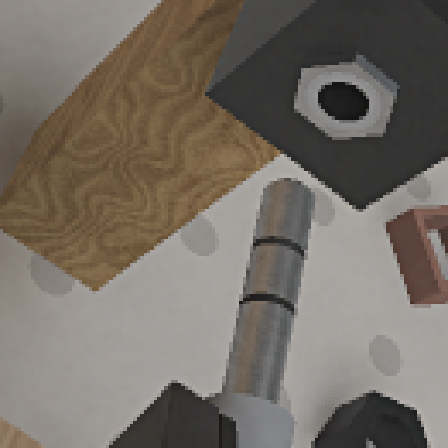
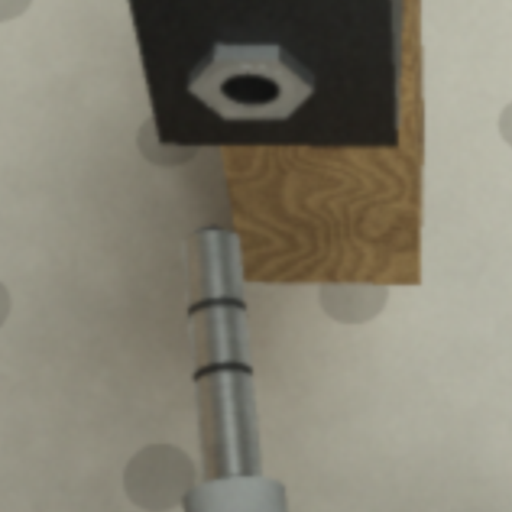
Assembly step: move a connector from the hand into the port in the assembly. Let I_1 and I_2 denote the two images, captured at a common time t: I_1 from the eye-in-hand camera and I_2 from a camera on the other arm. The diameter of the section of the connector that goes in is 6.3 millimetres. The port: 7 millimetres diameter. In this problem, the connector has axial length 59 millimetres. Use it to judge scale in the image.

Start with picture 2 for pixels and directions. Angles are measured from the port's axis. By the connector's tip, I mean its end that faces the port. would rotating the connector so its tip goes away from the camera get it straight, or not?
yes
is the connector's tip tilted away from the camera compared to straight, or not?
no
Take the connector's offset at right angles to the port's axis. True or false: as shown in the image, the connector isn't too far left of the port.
False
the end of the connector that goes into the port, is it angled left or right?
left
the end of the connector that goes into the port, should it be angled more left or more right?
right
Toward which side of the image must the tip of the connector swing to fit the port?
Right
